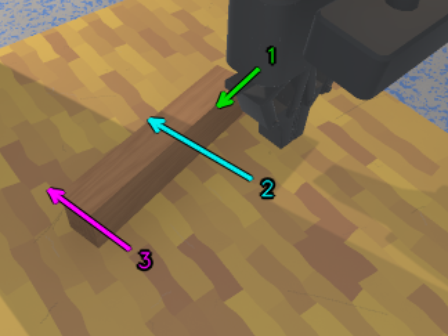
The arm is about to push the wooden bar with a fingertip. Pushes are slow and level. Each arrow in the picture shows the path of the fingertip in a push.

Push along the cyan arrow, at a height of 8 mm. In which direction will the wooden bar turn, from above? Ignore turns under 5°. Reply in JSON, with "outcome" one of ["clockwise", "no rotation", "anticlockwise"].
{"outcome": "anticlockwise"}
